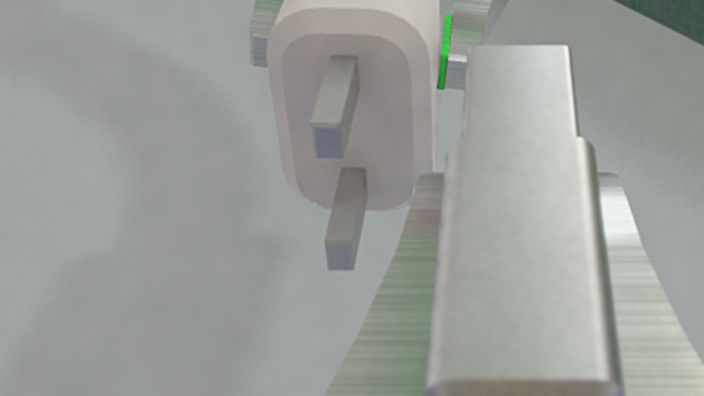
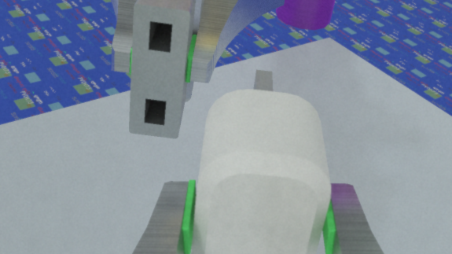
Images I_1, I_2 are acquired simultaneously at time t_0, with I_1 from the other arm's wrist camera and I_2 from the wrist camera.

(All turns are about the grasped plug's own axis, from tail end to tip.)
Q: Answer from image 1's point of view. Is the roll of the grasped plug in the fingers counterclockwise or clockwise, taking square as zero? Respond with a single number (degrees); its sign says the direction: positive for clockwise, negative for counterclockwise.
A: -6
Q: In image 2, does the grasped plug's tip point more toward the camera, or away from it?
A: away
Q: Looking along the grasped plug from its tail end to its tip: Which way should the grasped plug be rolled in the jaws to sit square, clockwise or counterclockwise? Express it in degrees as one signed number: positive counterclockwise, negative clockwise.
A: 6
